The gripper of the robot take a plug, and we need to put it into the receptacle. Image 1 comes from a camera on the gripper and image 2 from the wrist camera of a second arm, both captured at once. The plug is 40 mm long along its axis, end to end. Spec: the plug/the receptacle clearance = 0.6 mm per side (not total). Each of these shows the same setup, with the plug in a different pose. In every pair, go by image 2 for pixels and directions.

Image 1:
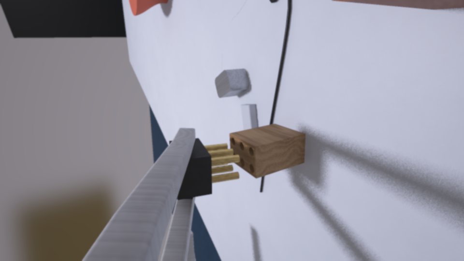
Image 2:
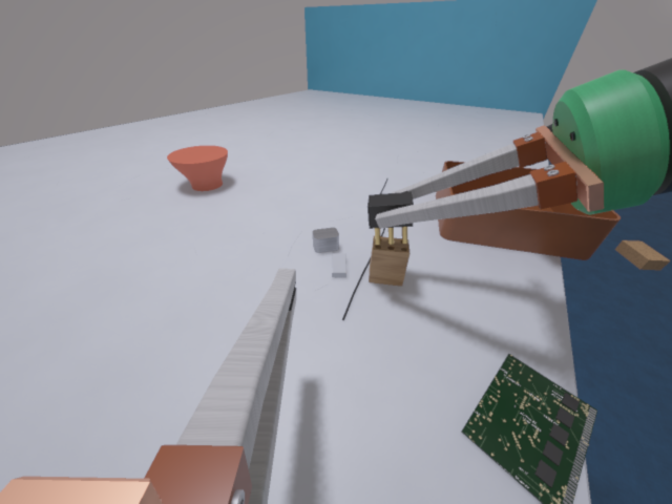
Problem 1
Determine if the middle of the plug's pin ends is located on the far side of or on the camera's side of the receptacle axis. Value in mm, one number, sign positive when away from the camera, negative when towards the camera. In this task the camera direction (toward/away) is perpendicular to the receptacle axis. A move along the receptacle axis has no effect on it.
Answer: -2.8
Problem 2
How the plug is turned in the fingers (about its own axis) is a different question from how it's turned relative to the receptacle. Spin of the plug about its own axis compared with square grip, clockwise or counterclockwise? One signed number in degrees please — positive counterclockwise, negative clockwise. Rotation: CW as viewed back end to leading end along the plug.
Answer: 11
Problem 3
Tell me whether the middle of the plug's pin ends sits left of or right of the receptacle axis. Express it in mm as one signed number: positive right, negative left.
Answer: -0.6
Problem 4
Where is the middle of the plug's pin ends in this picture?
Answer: [391, 239]
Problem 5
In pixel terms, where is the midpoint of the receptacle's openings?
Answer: [391, 243]
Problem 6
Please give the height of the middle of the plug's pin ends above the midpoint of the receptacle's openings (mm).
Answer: 7.0 mm

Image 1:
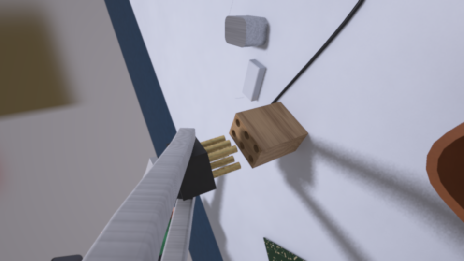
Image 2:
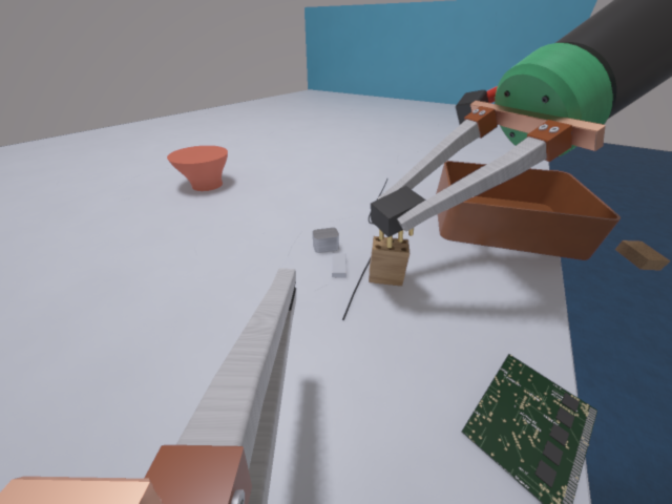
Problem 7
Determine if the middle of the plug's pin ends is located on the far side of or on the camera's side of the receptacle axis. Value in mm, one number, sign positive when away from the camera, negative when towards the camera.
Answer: -2.2
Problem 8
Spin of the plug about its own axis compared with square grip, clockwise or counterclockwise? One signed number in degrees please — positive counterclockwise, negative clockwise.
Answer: 12
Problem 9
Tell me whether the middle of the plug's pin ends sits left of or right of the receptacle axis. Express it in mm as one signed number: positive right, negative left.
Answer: 3.3
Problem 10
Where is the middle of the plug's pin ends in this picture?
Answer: [396, 236]
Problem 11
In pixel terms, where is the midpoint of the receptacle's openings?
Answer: [391, 243]
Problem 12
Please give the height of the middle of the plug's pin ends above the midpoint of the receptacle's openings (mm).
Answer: 11.0 mm

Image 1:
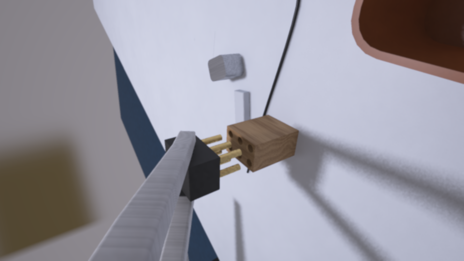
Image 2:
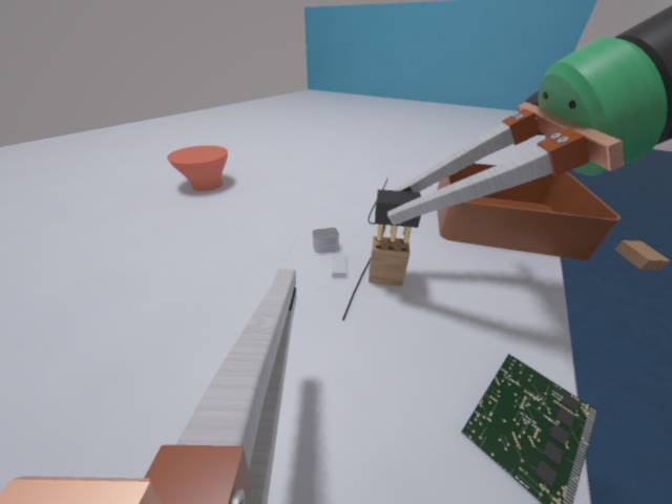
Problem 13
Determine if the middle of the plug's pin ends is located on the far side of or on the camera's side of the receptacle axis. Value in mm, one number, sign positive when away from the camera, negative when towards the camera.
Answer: 0.0
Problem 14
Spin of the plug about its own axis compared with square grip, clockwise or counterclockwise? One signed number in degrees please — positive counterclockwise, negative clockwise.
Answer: 0
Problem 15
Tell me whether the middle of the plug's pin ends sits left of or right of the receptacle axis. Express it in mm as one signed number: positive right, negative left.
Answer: 0.0
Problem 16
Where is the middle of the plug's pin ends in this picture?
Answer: [392, 236]
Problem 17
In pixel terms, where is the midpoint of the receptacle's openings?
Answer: [391, 243]
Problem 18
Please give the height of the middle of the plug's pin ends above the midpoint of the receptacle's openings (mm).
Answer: 8.5 mm
